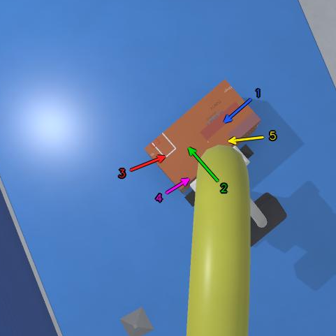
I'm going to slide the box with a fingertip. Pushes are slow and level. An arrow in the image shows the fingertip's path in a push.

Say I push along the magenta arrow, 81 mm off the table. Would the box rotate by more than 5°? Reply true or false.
true
